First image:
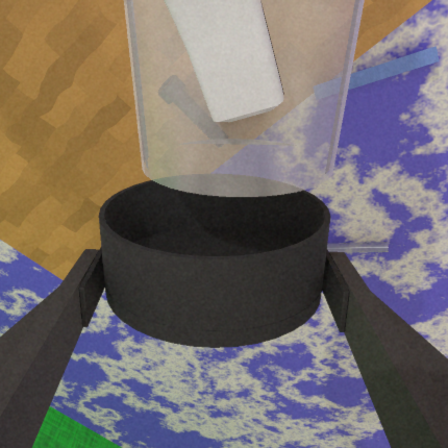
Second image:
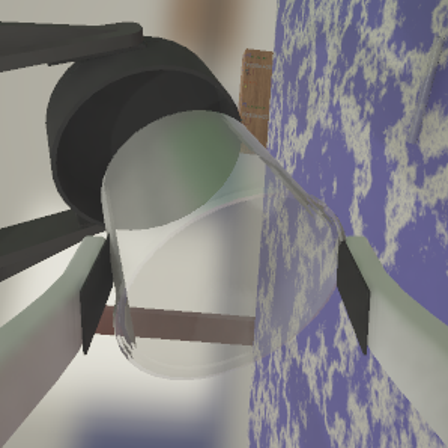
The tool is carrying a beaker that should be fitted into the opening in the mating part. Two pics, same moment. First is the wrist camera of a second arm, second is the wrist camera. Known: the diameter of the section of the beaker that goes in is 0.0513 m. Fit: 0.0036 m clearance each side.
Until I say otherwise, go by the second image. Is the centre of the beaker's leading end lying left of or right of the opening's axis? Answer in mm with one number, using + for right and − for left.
5.2
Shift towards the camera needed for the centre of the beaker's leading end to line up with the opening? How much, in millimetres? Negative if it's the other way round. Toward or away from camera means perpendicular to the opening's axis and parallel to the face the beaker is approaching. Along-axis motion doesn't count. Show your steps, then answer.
The second image: leading end at (185, 182), opening at (153, 154)
The first image: leading end at (236, 164), opening at (213, 208)
Let g be the gap along the axis, d the offset away from the second image's camera, and s the offset to the right in the second image
s ≈ 5.2 mm
In the second image it looks 12.1 mm out along the axis: 0.6 g + 0.8 d - 0.02 s = 12.1
In the first image it looks 11.9 mm out along the axis: 0.93 g + 0.1 d + 0.35 s = 11.9
Solving: g = 10.0 mm, d = 7.8 mm
Answer: 7.8
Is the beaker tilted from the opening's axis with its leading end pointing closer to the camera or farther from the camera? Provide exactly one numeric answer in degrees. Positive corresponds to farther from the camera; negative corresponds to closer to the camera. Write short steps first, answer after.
Leading end at (185, 182)
30 mm back along its center line: (218, 251)
If it were straight, that would be at (218, 251)
The difference has a component of 0.1 px farther from the camera
At about 2.57 px/mm, that's 0.1 / 2.57 = 0.0 mm
Its back end leans asin(0.0 / 30) = 0° that way
Answer: 0
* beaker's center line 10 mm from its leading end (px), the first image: (237, 127)
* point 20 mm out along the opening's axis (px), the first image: (214, 134)
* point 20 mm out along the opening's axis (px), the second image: (170, 193)
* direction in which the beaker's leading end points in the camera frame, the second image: [-0.36, -0.45, 0.81]
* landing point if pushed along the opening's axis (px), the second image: (176, 164)
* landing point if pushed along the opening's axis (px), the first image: (235, 199)
